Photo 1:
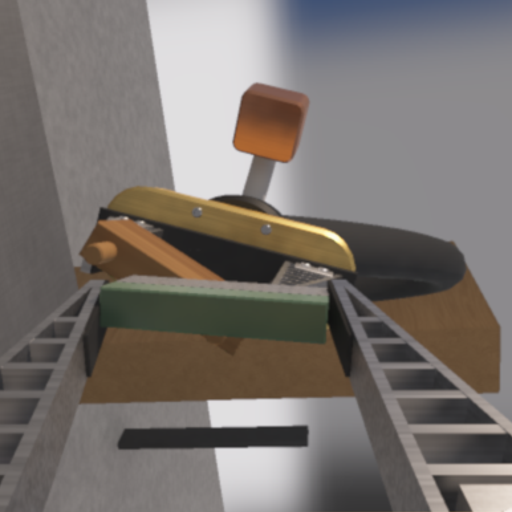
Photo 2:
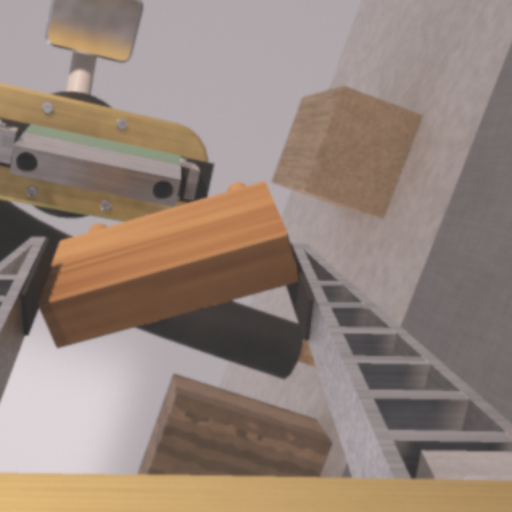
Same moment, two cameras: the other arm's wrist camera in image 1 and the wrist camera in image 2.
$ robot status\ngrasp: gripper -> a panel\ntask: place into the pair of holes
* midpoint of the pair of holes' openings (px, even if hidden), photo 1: (227,298)
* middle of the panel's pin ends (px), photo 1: (153,294)
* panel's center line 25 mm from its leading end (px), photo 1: (172,284)
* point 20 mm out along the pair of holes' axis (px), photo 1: (237,289)
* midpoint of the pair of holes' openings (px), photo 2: (95,176)
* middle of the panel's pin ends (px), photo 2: (167,212)
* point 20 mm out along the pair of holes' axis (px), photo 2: (87,199)
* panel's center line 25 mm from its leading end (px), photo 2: (167,247)
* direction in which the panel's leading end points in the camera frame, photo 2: [-0.01, -0.38, 0.92]
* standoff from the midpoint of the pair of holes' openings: 12.1 mm
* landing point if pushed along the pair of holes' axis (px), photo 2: (168,197)
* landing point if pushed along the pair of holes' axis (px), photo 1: (141,300)
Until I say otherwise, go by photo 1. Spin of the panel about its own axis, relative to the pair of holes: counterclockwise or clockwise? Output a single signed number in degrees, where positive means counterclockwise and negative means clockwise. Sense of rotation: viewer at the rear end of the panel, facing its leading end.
+29
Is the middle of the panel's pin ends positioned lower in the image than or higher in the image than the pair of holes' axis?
lower
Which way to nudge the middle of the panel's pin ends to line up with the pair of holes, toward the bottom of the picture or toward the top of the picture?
up
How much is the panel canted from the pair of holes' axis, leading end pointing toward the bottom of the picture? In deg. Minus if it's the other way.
0
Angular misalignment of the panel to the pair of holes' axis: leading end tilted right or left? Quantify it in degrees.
1° right
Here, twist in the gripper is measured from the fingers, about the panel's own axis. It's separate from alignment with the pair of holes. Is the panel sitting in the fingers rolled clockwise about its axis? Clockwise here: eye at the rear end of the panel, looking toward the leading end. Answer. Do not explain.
no
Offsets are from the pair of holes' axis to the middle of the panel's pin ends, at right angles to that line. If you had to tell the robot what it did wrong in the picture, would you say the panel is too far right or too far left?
I'd say it's too far left.
